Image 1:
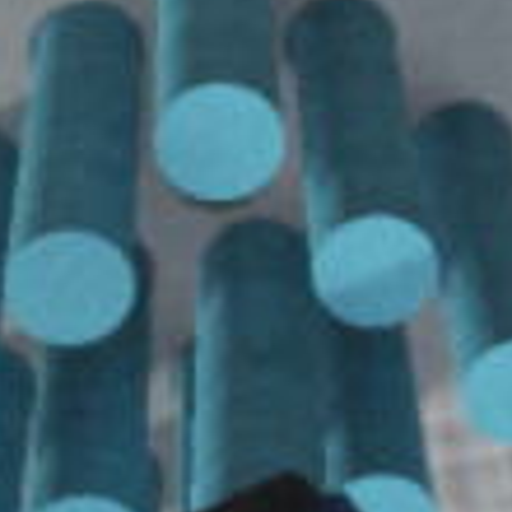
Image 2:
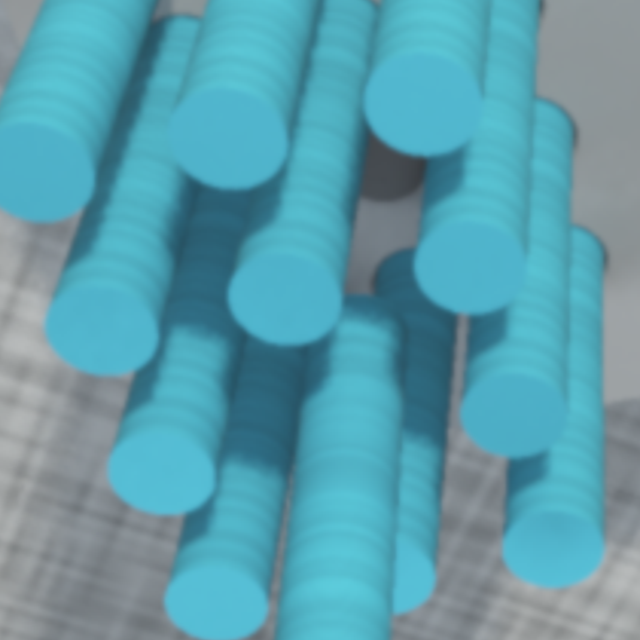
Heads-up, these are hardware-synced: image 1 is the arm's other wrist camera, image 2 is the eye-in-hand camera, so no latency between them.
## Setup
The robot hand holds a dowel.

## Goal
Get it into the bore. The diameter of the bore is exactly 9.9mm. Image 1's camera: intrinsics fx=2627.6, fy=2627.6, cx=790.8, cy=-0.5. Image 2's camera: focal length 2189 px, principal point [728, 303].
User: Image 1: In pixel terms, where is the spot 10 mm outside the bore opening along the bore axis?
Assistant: [222, 207]

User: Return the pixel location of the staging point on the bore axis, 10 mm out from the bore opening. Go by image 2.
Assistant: [372, 216]

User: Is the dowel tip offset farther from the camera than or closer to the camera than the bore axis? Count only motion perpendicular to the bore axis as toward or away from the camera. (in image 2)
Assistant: farther

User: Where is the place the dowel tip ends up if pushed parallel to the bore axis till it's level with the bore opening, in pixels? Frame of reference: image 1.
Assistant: [250, 144]

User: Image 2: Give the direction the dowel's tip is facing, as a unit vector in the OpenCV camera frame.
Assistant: [-0.08, -0.58, 0.81]

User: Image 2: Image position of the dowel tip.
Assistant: [359, 333]

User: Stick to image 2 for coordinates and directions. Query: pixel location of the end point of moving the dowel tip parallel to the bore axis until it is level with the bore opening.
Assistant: [380, 190]

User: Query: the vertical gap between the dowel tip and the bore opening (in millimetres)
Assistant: 25.9

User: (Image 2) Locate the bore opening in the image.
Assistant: [380, 165]

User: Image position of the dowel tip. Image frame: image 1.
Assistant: [256, 268]

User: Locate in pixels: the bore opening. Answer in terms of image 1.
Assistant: [221, 161]

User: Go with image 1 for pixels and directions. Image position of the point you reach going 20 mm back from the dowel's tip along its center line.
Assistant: [258, 376]

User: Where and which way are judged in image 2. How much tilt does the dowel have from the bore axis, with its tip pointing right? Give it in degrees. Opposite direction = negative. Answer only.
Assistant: -2

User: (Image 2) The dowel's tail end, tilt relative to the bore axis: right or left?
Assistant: right

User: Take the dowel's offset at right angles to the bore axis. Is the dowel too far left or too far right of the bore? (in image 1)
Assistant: right

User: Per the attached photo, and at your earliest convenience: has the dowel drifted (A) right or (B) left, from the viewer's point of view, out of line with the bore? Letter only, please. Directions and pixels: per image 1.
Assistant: A
